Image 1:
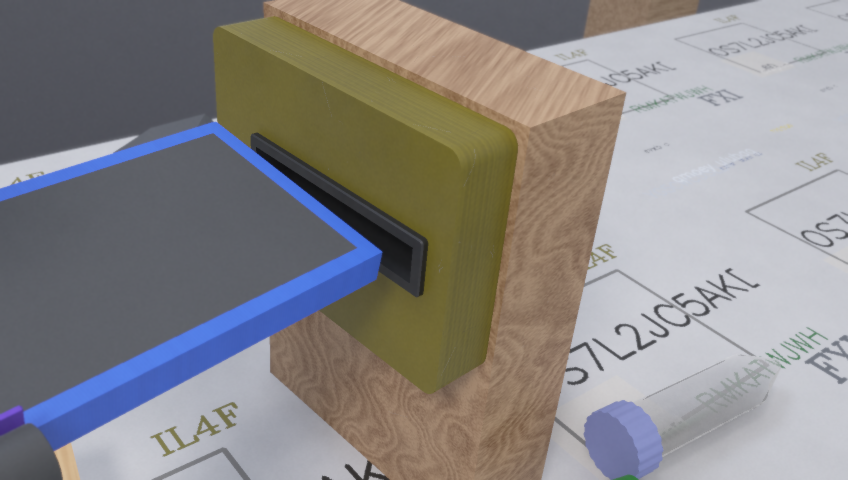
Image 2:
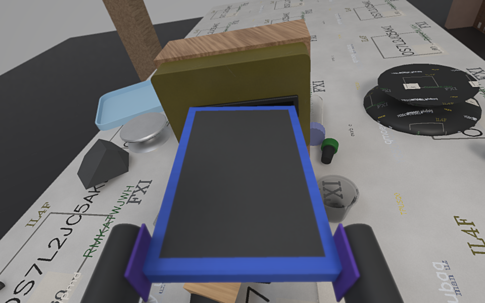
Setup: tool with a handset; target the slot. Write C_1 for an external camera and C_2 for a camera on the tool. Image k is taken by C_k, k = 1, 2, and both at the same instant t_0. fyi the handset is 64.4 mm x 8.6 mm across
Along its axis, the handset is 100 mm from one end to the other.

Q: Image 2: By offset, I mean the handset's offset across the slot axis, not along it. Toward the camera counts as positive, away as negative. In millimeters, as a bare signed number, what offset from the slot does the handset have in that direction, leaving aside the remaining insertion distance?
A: 8
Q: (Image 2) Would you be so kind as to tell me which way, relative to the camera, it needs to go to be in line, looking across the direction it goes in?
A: Away from the camera
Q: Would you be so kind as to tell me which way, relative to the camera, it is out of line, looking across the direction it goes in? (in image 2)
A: Toward the camera
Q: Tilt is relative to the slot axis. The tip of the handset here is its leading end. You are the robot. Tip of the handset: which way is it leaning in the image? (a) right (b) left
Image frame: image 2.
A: b
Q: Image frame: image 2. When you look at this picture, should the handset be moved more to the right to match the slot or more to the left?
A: right
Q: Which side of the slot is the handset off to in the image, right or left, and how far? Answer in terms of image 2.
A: Left, 2 mm
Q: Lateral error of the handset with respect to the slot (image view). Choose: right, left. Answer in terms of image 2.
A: Left
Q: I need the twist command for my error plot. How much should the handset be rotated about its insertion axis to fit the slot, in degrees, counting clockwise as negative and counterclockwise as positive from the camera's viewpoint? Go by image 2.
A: 9°
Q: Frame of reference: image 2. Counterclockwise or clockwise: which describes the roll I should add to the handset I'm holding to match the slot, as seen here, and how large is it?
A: Counterclockwise, 9°.
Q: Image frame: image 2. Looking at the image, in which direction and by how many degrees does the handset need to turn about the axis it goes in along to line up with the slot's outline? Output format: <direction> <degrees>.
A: counterclockwise 9
